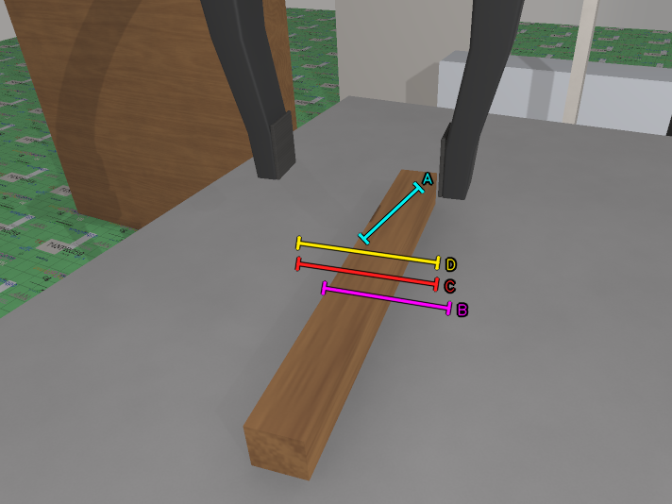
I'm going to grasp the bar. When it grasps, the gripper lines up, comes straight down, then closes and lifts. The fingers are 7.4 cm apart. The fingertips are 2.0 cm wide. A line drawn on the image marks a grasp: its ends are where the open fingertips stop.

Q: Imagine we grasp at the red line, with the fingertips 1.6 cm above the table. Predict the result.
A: It's held firmly, and lifts cleanly.
